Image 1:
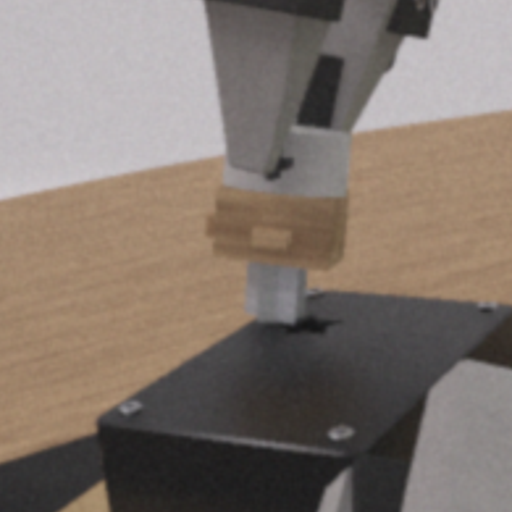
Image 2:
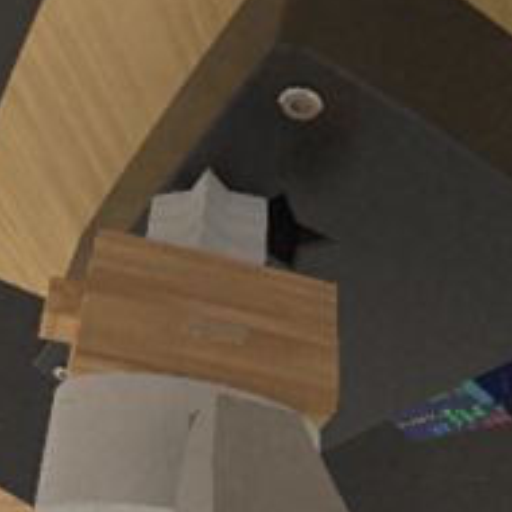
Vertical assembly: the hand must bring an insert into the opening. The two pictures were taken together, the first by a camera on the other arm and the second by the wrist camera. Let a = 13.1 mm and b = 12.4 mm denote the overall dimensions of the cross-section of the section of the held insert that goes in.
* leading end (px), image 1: (274, 316)
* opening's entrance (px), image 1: (306, 325)
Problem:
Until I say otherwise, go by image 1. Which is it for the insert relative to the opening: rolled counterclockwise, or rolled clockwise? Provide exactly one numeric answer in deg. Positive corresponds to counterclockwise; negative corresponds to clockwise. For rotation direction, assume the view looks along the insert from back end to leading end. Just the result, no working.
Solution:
12
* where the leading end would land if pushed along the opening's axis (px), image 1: (275, 321)
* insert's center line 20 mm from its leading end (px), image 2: (196, 349)
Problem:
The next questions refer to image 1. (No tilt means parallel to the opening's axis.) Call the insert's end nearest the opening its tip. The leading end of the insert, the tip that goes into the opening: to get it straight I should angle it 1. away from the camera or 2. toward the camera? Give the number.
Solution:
1
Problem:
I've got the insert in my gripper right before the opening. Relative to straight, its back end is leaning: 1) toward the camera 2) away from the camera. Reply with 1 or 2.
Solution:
2
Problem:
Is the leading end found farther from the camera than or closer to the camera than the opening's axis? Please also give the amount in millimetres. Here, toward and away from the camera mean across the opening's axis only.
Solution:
4.5 mm farther
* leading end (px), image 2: (210, 208)
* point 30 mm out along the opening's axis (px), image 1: (298, 187)
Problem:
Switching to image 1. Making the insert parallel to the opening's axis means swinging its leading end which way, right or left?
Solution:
right
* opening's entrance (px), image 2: (268, 234)
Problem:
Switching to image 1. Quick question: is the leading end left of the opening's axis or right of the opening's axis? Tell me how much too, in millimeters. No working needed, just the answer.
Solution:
6.7 mm left
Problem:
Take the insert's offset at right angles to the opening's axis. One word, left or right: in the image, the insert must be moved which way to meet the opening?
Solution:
right
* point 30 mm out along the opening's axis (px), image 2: (216, 456)
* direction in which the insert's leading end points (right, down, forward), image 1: [-0.10, 0.92, 0.39]
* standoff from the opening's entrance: 1.1 mm
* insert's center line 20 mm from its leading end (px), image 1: (281, 226)
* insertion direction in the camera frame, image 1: [0.03, 0.90, 0.43]
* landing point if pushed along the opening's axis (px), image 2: (212, 201)
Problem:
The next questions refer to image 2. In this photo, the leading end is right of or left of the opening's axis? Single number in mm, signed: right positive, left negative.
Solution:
-7.3
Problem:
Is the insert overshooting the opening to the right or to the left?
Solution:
left
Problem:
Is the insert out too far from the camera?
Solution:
No
